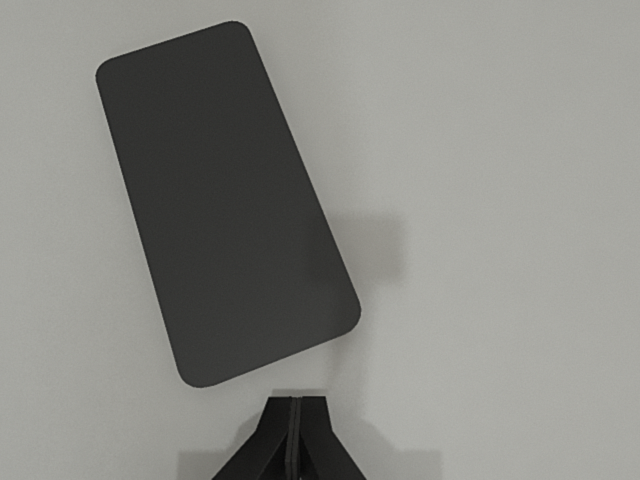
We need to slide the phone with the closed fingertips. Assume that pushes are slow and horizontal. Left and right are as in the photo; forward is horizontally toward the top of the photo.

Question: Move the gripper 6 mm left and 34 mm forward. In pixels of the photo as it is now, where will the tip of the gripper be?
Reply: (283, 323)

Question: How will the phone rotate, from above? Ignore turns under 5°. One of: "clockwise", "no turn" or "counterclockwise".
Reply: no turn

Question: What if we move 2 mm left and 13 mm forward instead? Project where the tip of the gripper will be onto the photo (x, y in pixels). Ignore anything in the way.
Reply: (292, 381)

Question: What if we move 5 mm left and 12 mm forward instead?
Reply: (284, 384)
